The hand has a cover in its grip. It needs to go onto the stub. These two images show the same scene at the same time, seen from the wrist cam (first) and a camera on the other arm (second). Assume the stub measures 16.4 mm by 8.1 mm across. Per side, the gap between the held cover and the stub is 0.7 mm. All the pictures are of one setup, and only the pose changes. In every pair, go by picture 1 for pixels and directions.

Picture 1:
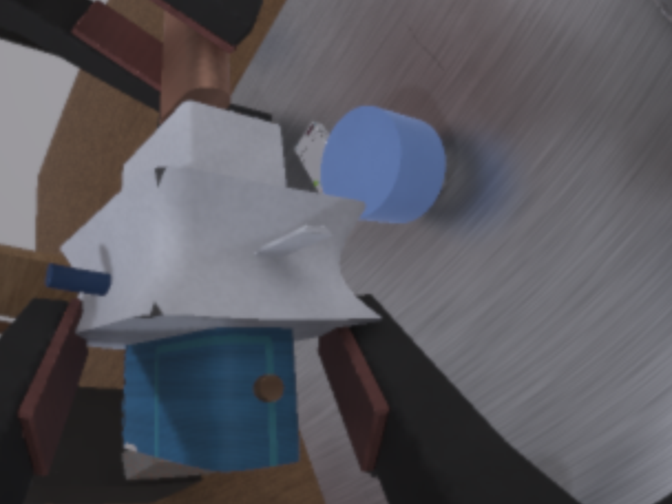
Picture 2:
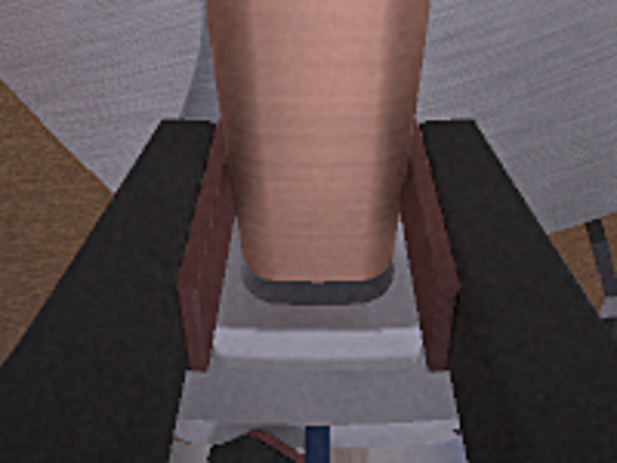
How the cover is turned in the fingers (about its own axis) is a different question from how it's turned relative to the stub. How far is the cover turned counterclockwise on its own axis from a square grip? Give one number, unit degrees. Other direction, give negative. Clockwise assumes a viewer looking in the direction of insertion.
-29
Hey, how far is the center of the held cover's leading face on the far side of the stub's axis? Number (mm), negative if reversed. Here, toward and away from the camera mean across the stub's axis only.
0
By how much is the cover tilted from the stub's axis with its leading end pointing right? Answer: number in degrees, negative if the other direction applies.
0
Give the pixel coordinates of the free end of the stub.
(194, 113)
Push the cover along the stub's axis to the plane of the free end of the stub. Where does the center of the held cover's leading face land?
(196, 114)

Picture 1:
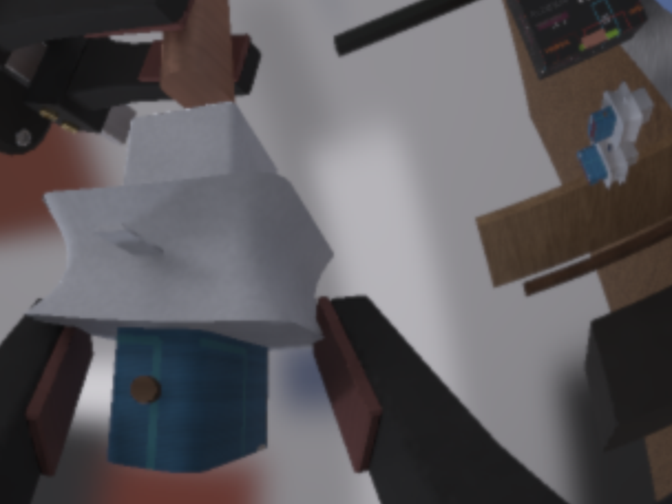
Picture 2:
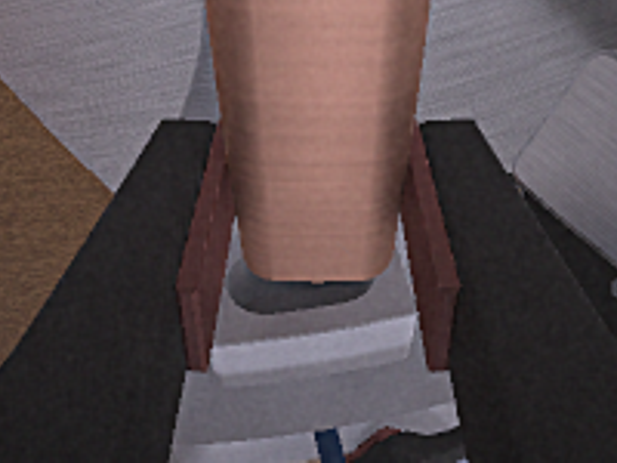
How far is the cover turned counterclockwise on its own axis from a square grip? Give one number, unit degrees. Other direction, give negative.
+21
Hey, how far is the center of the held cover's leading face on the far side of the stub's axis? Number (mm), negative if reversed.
+1
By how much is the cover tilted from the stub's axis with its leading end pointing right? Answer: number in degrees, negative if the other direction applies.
+3
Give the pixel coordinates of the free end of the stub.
(199, 97)
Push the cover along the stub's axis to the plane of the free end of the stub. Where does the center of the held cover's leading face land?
(209, 101)

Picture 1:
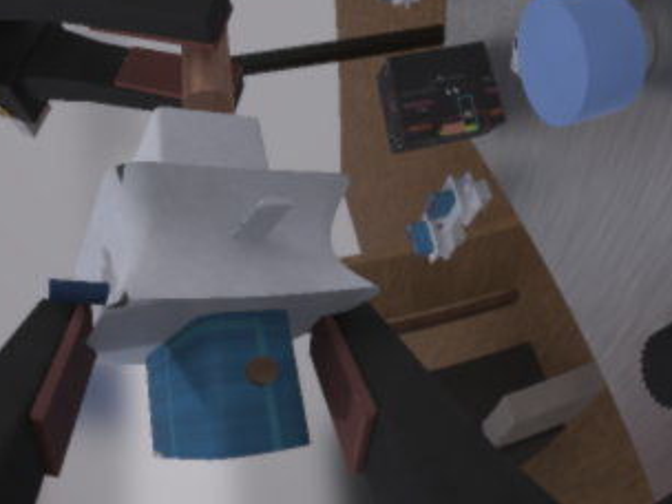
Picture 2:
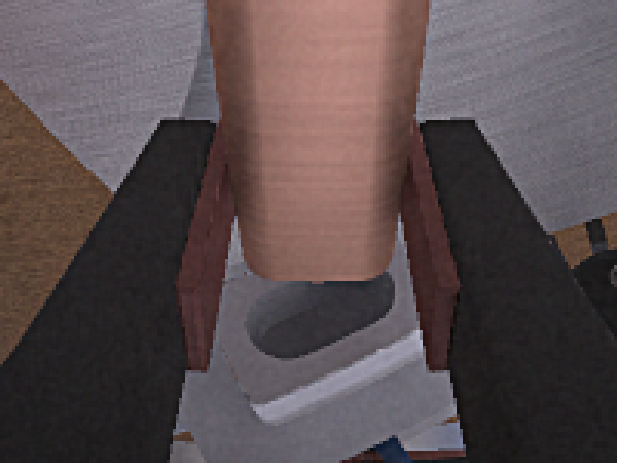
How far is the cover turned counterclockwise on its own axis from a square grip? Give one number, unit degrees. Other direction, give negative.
-18
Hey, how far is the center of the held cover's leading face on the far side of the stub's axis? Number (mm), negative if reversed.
0
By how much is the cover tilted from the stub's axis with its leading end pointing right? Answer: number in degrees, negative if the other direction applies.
-4
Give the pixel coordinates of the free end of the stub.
(210, 117)
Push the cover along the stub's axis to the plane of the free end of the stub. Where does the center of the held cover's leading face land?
(185, 119)

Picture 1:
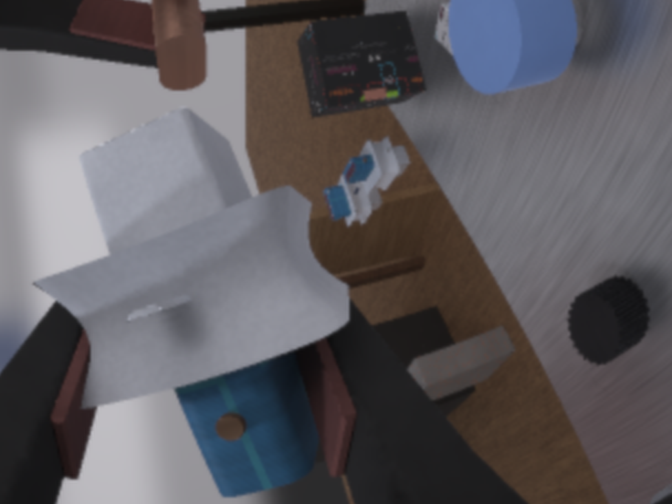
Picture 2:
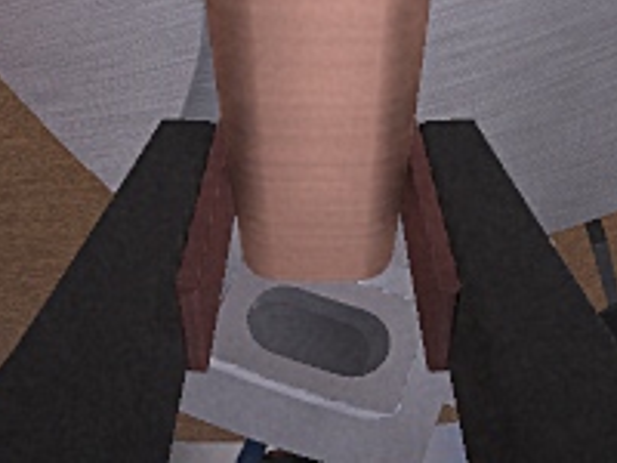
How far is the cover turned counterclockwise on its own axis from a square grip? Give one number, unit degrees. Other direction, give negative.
+17
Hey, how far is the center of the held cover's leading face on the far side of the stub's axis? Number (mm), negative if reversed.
0
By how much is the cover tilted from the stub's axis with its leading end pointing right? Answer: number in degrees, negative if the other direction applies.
-14
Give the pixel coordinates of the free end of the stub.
(182, 65)
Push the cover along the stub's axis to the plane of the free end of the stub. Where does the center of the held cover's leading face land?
(154, 67)

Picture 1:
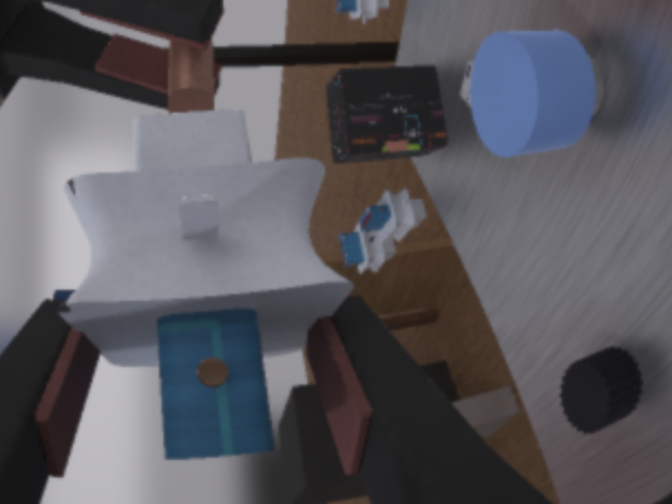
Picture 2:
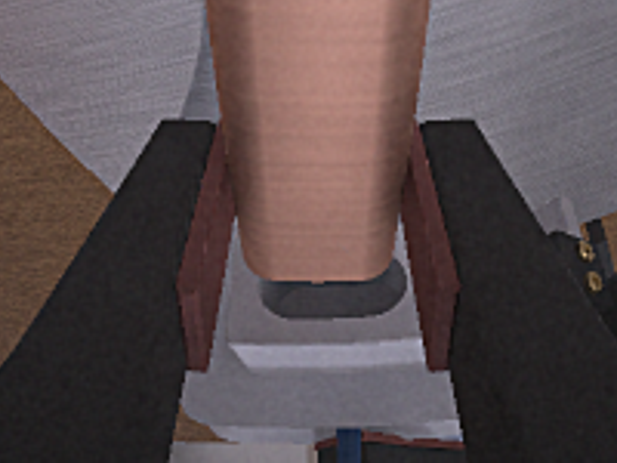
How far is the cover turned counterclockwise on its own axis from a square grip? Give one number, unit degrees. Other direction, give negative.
+1
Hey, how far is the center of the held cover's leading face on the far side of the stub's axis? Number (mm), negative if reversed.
-2
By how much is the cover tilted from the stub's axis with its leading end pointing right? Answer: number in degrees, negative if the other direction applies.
-4
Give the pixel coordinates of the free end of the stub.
(191, 113)
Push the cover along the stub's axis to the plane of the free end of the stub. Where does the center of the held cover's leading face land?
(191, 108)

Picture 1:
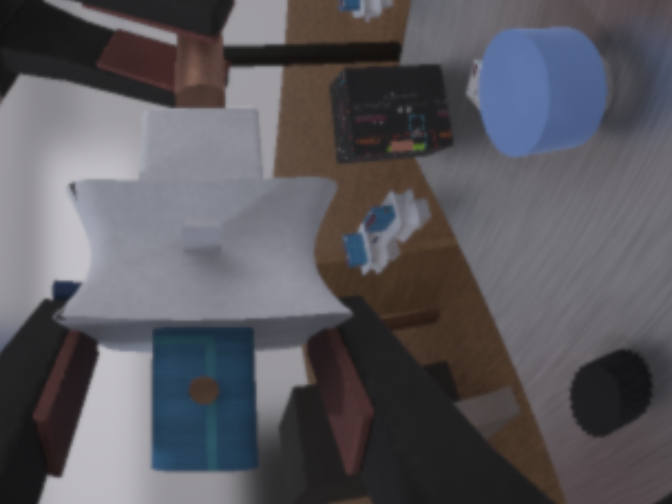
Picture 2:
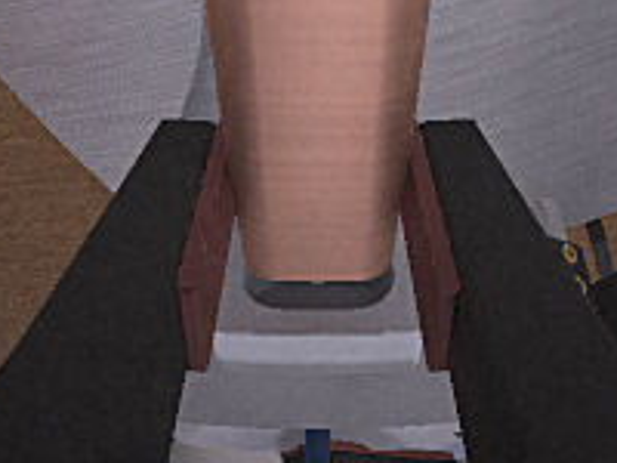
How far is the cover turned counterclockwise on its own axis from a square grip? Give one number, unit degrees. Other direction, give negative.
0
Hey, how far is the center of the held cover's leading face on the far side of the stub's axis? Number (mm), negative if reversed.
0
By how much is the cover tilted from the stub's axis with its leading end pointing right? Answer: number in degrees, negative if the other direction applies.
0
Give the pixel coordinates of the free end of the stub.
(200, 112)
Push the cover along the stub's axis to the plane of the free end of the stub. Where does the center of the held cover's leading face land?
(200, 112)
